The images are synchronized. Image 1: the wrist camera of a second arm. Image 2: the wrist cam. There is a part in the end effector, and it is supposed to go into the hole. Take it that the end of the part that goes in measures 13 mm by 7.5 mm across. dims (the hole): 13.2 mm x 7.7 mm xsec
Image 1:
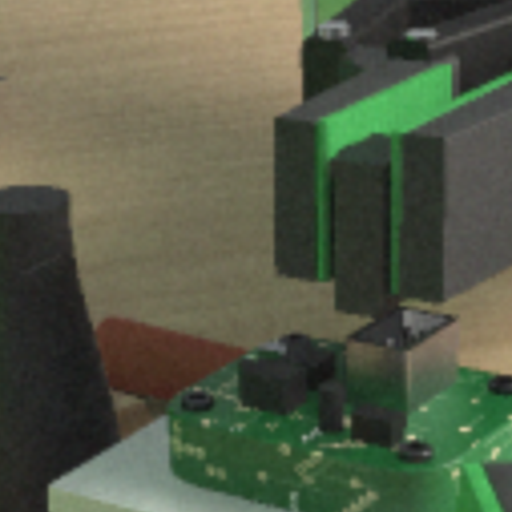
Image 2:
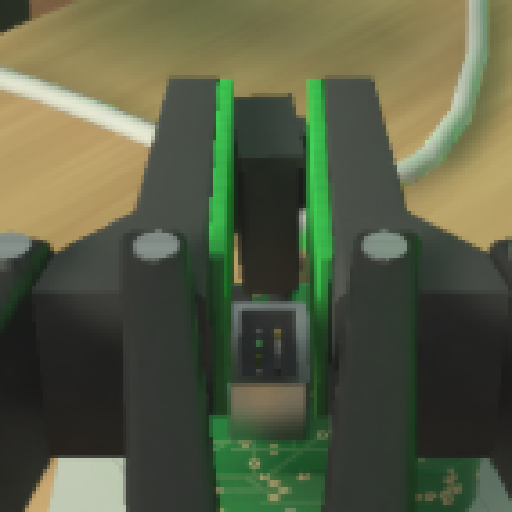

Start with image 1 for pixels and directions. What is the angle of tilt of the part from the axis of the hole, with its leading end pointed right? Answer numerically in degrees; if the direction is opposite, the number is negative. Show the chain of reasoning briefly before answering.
Leading end at (377,301)
20 mm back along its center line: (377,163)
If it were straight, that would be at (377,163)
The difference has a component of 0.0 px right
At about 7.47 px/mm, that's 0.0 / 7.47 = 0.0 mm
Its top leans asin(0.0 / 20) = 0° that way
Final answer: 0

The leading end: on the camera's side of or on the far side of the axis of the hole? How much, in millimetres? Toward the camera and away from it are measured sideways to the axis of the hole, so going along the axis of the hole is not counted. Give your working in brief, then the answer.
Image 1: leading end at (377,301), hole at (402,328)
Image 2: leading end at (267,264), hole at (268,341)
Let g be the gap along the axis, d the offset away from image 1's camera, and s the offset to the right in image 1
s ≈ -3.6 mm
In image 1 it looks 3.7 mm out along the axis: 0.93 g + 0.36 d = 3.7
In image 2 it looks 10.1 mm out along the axis: 0.75 g - 0.58 d - 0.31 s = 10.1
Solving: g = 6.6 mm, d = -6.9 mm
Final answer: Camera's side, 6.9 mm

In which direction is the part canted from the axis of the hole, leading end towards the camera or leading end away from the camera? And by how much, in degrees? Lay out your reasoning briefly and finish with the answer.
If it were straight, the part would be seen about 70° from end-on
It's seen about 70° from end-on
Its top leans 70 - 70 = 0°
Final answer: 0 degrees

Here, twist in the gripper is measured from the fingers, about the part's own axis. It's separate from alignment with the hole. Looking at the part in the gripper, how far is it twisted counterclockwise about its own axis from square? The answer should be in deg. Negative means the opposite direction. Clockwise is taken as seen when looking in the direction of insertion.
+5

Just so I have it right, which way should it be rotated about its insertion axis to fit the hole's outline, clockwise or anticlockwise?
Clockwise
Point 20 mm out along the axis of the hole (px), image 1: (403,195)
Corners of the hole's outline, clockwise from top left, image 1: (355,337), (400,309), (448,318), (404,347)
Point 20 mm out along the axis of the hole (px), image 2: (268,217)
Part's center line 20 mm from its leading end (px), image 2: (266,138)
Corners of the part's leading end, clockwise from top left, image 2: (235,236), (289,233), (300,293), (242,297)
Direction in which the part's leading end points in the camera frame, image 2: [0.00, 0.88, 0.48]
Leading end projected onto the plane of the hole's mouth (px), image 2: (267,303)
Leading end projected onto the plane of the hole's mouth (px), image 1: (376,345)

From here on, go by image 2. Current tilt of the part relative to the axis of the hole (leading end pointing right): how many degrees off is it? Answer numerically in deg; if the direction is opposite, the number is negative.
0
